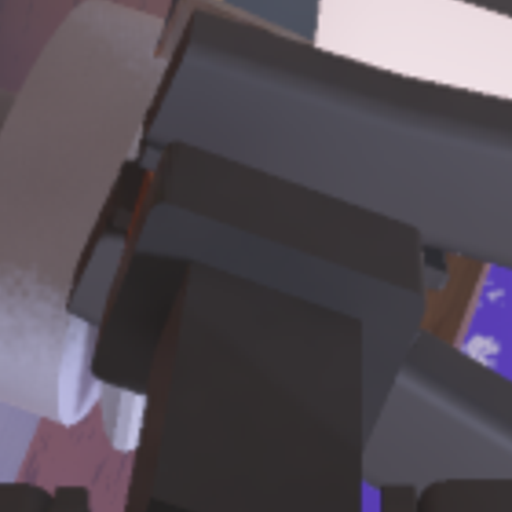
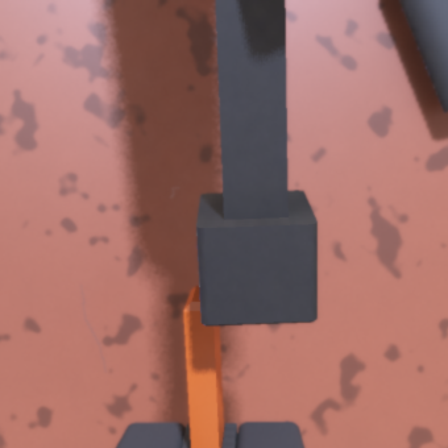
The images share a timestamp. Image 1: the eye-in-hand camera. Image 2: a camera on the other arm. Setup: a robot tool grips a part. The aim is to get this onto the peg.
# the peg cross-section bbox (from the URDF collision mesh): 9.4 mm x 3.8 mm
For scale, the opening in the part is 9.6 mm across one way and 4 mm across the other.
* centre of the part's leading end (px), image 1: (264, 266)
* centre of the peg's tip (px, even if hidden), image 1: (171, 329)
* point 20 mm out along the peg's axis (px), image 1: (141, 459)
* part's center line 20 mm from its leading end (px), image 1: (251, 393)
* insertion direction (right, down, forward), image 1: [0.04, -0.36, 0.93]
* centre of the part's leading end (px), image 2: (256, 298)
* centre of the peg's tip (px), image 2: (201, 293)
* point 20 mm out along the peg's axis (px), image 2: (193, 140)
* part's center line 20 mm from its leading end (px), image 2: (252, 140)
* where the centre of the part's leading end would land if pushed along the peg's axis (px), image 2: (256, 301)
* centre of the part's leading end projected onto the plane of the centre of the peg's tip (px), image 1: (264, 264)

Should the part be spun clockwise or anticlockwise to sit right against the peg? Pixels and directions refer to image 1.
clockwise

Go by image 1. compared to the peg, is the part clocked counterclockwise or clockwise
counterclockwise

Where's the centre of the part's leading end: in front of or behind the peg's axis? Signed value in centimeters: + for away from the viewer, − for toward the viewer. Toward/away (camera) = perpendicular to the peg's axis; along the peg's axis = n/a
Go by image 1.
-0.63

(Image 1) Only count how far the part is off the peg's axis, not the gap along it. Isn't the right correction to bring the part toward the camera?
No

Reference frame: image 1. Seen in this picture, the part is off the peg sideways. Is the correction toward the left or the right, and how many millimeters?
Toward the left, 5.7 mm

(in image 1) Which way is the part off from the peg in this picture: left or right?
right

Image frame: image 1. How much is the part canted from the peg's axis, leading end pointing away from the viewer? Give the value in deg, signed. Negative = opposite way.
0

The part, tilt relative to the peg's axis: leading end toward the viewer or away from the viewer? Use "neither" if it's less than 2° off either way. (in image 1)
neither
